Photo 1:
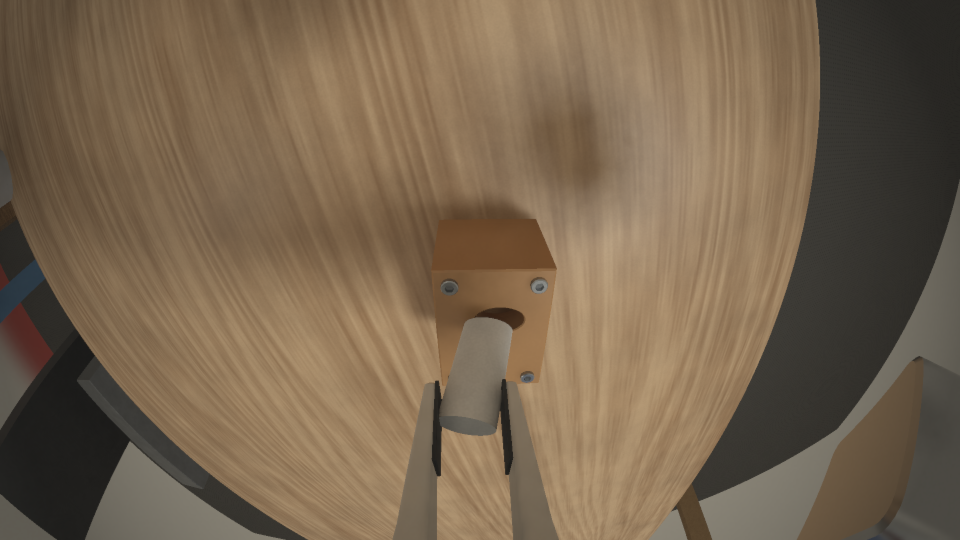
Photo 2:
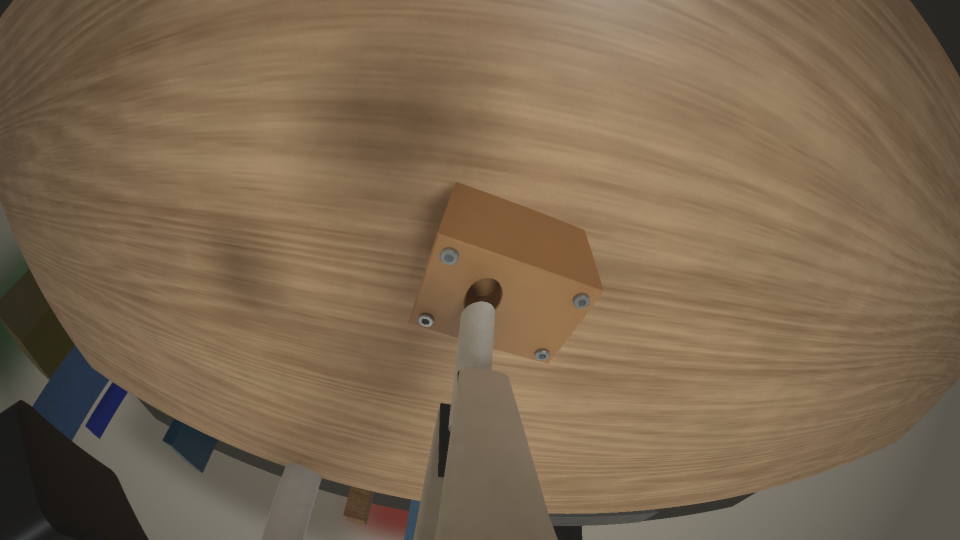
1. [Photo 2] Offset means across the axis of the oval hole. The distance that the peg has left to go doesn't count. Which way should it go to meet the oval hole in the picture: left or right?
Right
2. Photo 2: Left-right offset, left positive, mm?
1 mm
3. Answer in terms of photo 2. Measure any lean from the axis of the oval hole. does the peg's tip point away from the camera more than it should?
no
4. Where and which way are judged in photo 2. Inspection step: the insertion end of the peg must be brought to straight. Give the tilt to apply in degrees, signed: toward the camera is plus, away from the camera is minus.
-13°
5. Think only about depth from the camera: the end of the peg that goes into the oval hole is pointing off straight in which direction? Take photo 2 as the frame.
Toward the camera
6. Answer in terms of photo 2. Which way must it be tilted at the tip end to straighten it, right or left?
right
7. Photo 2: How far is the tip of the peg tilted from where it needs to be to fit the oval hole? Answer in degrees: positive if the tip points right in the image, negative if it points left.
-2°
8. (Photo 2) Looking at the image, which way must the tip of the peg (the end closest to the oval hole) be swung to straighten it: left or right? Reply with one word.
right
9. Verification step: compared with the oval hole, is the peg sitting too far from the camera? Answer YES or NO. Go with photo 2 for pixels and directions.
YES
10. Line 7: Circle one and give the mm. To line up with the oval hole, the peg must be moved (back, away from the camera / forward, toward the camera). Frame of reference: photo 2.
Forward, toward the camera, 4 mm
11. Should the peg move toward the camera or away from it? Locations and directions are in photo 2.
toward
